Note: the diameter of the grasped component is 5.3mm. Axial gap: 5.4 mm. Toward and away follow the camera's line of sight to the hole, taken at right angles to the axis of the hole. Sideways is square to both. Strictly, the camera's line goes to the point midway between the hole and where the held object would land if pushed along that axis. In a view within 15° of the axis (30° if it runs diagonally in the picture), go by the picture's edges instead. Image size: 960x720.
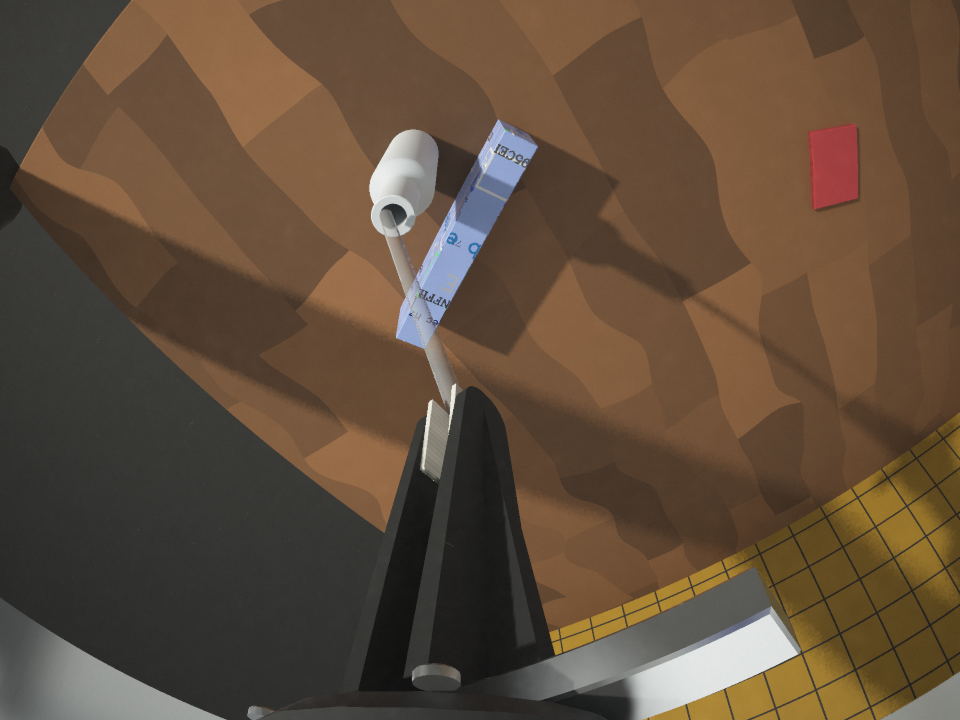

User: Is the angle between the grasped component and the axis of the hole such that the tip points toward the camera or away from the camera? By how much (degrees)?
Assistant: 6 deg toward
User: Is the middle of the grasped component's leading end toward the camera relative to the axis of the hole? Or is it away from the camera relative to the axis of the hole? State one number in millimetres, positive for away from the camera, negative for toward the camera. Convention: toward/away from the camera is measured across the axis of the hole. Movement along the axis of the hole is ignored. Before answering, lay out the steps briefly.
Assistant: Tip at (385, 215), hole at (393, 216)
Gap along the axis ≈ 5.4 mm
Pushed straight in, it lands at (386, 210)
Its miss has a component of 3.7 px toward the camera
Scale that way ≈ 2.36 px/mm
Offset = 3.7 / 2.36 = 1.6 mm
So: -1.6
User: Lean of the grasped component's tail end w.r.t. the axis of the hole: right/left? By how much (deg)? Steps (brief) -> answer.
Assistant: Tip at (385, 215)
50 mm back along its center line: (414, 294)
If it were straight, that would be at (366, 269)
The difference has a component of 53.6 px right
At about 3.25 px/mm, that's 53.6 / 3.25 = 16.5 mm
Its tail end leans asin(16.5 / 50) = 19° that way, so its tip points left
So: 19 deg right
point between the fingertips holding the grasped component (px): (462, 411)
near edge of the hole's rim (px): (397, 204)
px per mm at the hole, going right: 2.5
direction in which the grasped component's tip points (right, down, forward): [-0.32, -0.71, 0.63]
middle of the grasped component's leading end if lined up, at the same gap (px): (391, 221)
